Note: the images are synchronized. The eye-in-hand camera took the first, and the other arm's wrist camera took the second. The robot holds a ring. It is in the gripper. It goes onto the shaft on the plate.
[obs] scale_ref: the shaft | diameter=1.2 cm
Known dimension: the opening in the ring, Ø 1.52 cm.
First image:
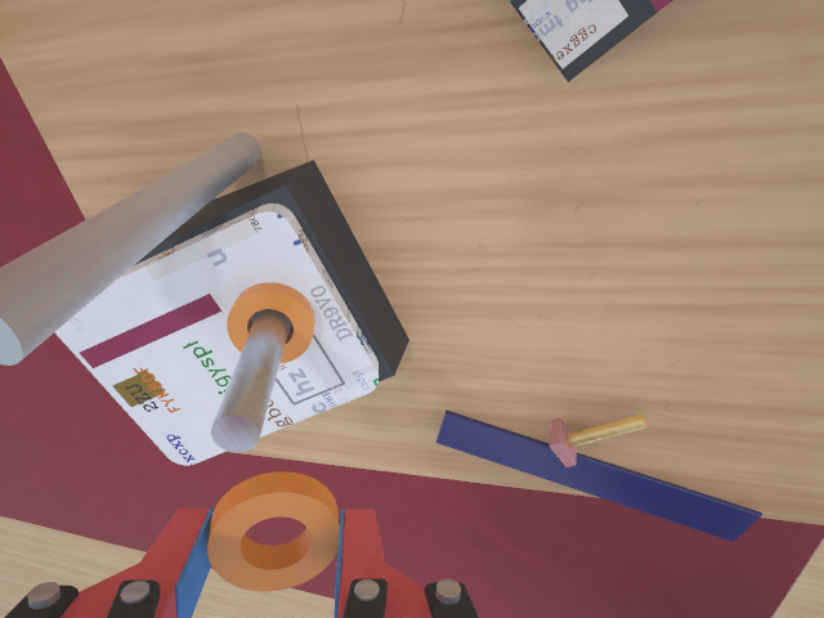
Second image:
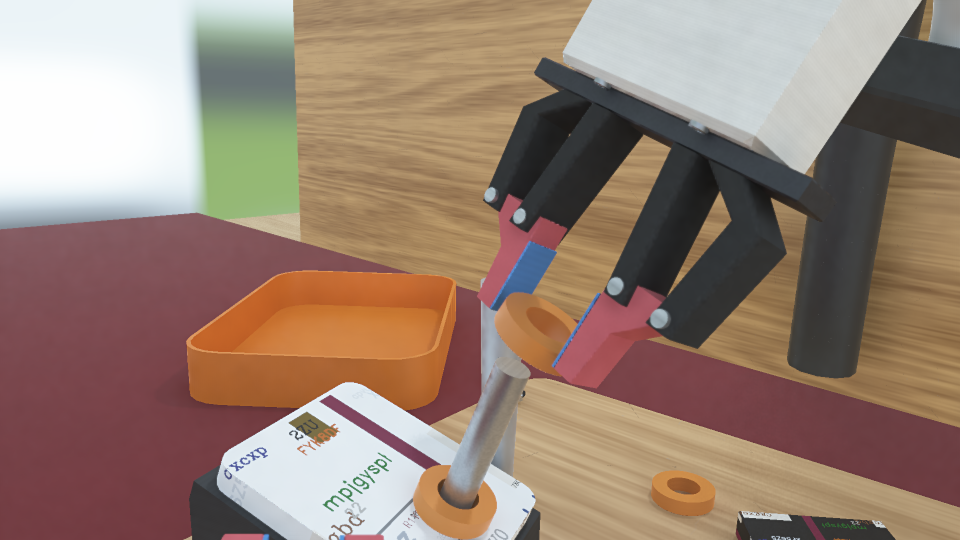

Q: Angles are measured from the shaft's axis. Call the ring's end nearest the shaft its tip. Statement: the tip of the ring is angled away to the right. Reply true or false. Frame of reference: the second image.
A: false
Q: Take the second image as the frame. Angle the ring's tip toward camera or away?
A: toward
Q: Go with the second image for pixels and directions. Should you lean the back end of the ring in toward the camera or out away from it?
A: away
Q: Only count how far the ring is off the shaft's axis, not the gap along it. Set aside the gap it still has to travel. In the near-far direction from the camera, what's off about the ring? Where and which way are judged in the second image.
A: It's too near the camera.
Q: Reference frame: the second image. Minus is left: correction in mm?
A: -3.4 mm
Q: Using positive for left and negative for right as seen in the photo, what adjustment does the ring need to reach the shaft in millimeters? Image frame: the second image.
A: +3.4 mm
